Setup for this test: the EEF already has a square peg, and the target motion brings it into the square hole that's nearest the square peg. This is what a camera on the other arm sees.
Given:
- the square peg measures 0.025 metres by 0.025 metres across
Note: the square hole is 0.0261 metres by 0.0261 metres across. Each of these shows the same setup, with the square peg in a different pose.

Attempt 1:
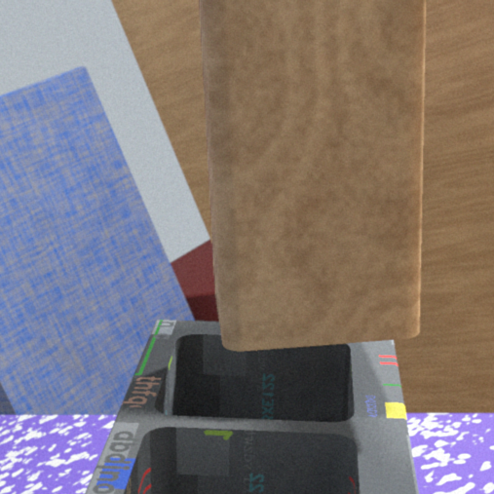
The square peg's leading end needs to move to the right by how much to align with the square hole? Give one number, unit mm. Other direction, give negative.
-7

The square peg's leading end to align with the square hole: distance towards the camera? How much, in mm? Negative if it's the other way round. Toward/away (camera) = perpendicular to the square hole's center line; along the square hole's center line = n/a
-1

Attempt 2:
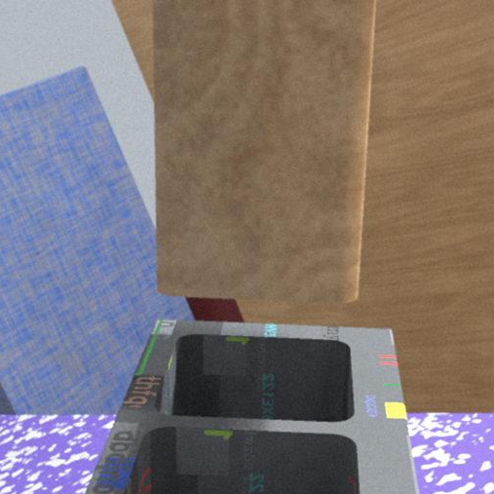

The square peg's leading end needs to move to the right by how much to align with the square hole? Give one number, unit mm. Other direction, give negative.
0

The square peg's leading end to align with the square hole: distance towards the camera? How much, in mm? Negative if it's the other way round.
0

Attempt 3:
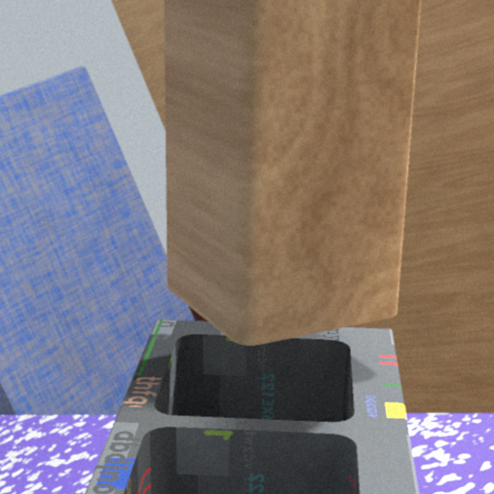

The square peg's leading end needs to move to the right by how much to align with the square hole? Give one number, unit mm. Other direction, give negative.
-3

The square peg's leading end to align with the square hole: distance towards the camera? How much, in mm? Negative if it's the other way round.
4

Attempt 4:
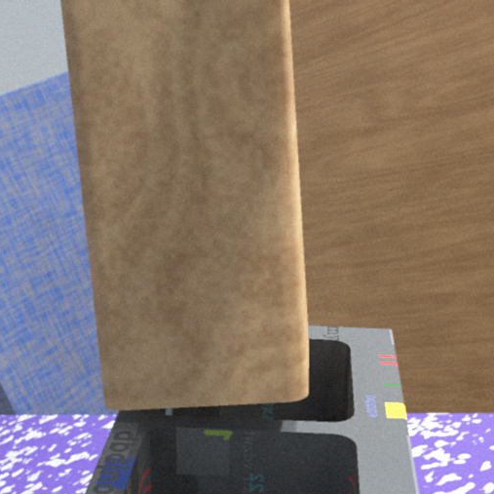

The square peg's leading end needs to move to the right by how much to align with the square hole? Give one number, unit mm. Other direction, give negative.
6

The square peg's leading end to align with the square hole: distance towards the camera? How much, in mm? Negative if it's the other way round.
-6

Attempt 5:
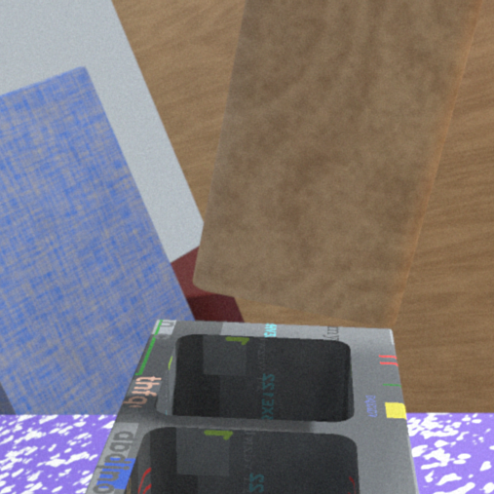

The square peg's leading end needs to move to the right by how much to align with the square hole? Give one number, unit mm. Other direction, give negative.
-5

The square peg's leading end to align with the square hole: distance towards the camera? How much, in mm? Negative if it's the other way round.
-4

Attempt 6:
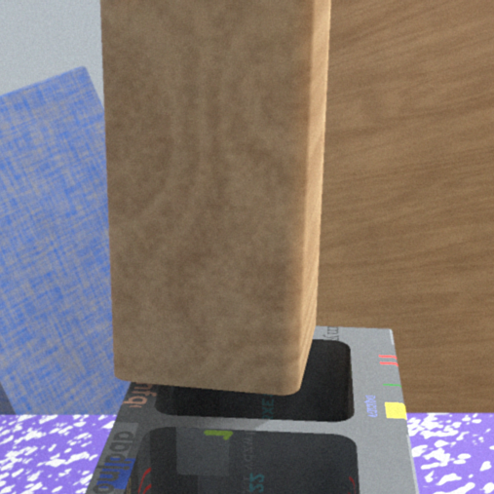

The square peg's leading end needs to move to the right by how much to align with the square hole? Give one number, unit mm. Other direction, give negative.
5

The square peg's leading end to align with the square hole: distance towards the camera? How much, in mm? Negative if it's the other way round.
4

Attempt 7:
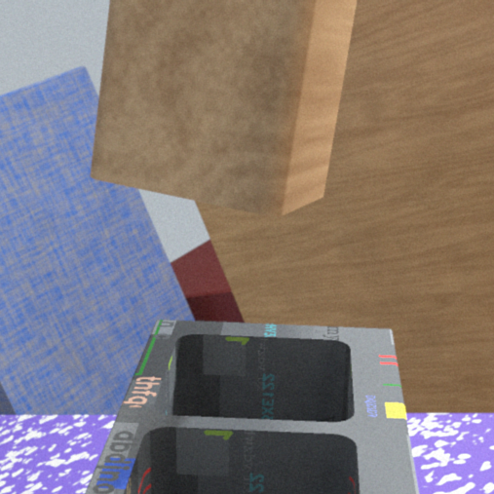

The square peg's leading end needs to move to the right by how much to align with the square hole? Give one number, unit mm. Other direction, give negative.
7

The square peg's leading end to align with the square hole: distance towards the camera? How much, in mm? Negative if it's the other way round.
1

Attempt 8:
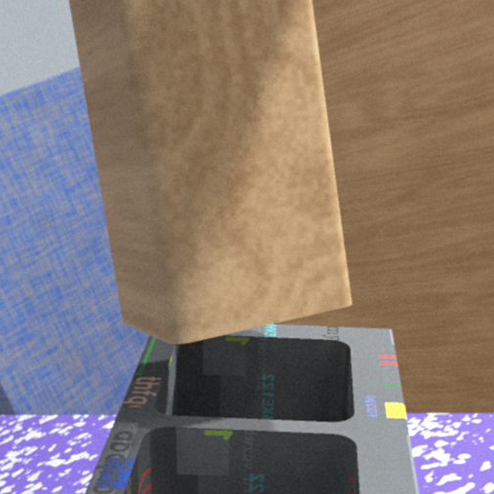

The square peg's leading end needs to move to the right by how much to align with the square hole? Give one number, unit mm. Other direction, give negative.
4

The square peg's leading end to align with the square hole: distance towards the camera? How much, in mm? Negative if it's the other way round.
-1
